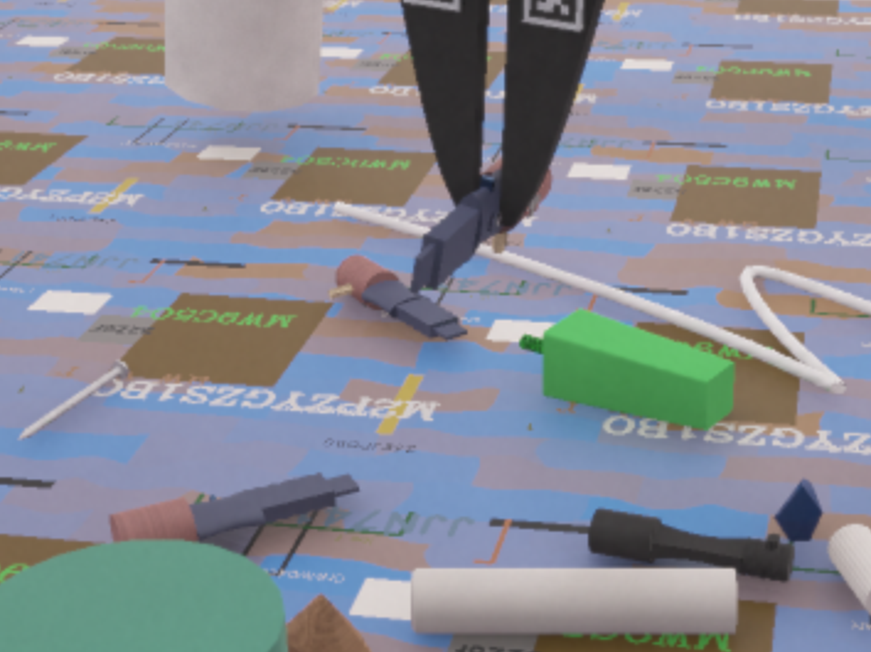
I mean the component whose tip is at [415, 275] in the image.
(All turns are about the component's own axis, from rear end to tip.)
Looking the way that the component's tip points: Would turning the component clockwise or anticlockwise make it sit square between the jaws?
clockwise
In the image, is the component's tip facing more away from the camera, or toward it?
toward
